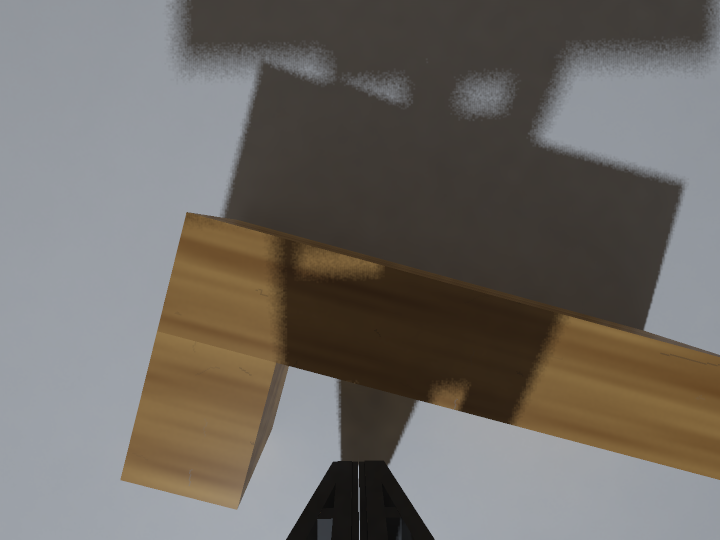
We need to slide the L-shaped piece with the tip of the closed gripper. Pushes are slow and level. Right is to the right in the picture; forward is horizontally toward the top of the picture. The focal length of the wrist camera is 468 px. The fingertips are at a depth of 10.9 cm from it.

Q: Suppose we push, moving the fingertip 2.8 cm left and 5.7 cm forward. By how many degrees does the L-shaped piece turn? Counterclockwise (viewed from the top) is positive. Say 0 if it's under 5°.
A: -43
